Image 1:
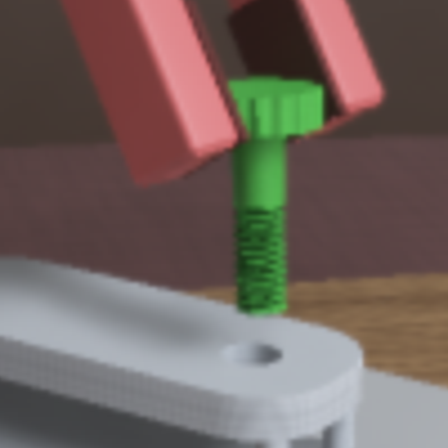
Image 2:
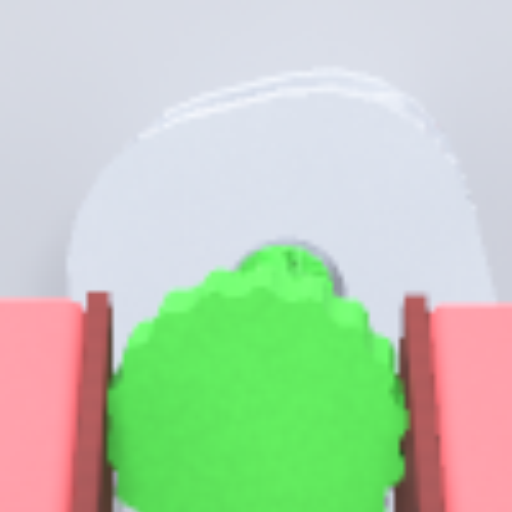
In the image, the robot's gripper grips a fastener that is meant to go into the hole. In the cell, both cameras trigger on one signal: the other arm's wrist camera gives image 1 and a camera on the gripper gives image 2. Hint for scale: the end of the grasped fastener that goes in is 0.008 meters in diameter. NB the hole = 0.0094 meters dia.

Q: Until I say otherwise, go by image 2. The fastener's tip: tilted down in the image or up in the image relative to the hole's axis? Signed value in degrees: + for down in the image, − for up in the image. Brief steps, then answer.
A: Tip at (282, 294)
30 mm back along its center line: (257, 417)
If it were straight, that would be at (265, 368)
The difference has a component of 50.1 px down in the image
At about 15.43 px/mm, that's 50.1 / 15.43 = 3.2 mm
Its back end leans asin(3.2 / 30) = 6° that way, so its tip points up in the image
Answer: -6

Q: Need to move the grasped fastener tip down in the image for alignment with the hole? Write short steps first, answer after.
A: Tip at (282, 294), hole at (286, 297)
Gap along the axis ≈ 7.7 mm
Pushed straight in, it lands at (285, 278)
Its miss has a component of 18.4 px up in the image
Scale that way ≈ 12.6 px/mm
Offset = 18.4 / 12.6 = 1.5 mm
Answer: Yes
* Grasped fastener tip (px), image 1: (261, 309)
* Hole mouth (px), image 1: (251, 354)
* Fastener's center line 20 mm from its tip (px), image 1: (258, 179)
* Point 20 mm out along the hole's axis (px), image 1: (257, 229)
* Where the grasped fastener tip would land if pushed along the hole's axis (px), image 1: (258, 356)
